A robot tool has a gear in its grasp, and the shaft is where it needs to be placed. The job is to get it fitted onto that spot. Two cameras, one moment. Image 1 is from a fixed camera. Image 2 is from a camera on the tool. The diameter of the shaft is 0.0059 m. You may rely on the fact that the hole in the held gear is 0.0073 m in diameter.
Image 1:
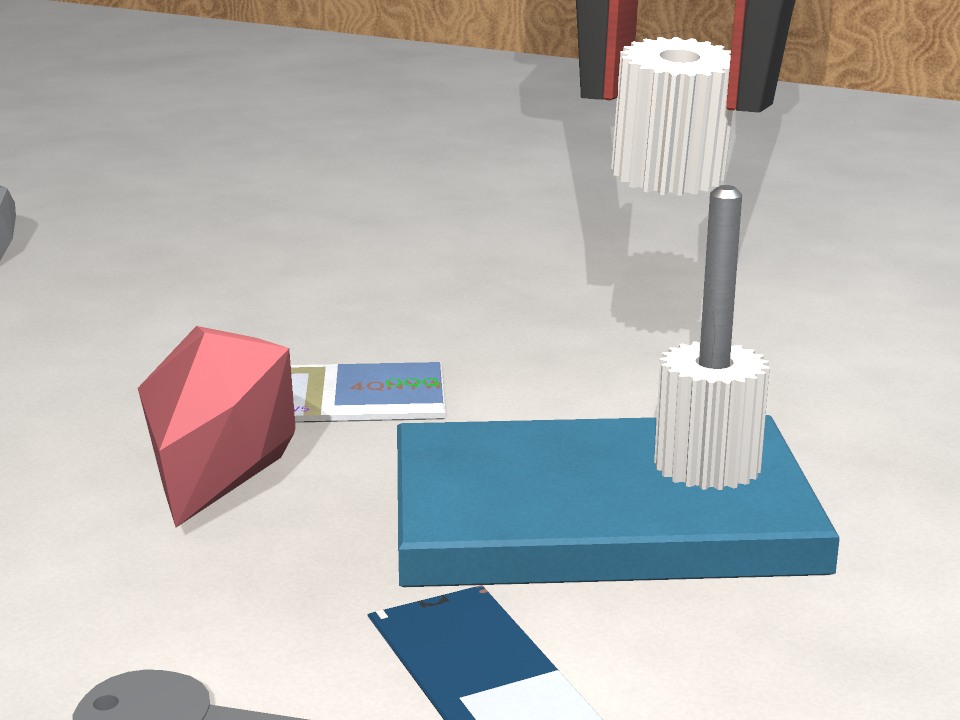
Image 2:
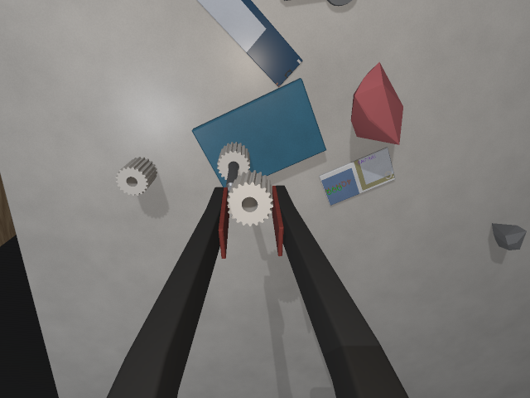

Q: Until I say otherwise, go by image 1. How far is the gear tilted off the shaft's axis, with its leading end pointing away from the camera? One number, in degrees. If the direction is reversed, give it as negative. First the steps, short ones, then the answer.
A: If it were straight, the gear would be seen about 74° from end-on
It's seen about 67° from end-on
Its back end leans 74 - 67 = 7° nearer to the camera, so its leading end points further from the camera
Answer: 7
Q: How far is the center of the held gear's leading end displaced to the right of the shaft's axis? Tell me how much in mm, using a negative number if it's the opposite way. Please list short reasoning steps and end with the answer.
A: Leading end at (667, 172), shaft at (726, 187)
Gap along the axis ≈ 1.8 mm
Pushed straight on, it lands at (667, 181)
Its miss has a component of 59.4 px to the left
Scale that way ≈ 5.45 px/mm
Offset = 59.4 / 5.45 = 10.9 mm
Answer: -10.9
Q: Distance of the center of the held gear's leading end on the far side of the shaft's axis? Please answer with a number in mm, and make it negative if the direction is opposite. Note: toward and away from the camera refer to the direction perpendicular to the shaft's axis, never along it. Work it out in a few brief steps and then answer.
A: Image 1: leading end at (667, 172), shaft at (726, 187)
Image 2: leading end at (252, 189), shaft at (231, 188)
Let g be the gap along the axis, d the offset away from image 1's camera, and s the offset to the right in image 1
s ≈ -10.9 mm
In image 1 it looks 2.3 mm out along the axis: 0.96 g + 0.28 d + 0.01 s = 2.3
In image 2 it looks -0.8 mm out along the axis: 0.41 g + 0.85 d + 0.33 s = -0.8
Solving: g = 1.8 mm, d = 2.4 mm
Answer: 2.4
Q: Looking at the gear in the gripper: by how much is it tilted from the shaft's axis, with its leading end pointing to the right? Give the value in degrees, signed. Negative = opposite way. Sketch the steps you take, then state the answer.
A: Leading end at (667, 172)
20 mm back along its center line: (678, 69)
If it were straight, that would be at (673, 64)
The difference has a component of 5.3 px to the right
At about 5.6 px/mm, that's 5.3 / 5.6 = 0.9 mm
Its back end leans asin(0.9 / 20) = 3° that way, so its leading end points to the left
Answer: -3
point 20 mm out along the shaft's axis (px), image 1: (734, 79)
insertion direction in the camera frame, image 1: [0.00, 0.92, 0.39]
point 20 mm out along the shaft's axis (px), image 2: (229, 206)
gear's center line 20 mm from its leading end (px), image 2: (250, 202)
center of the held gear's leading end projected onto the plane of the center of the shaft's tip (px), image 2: (252, 188)
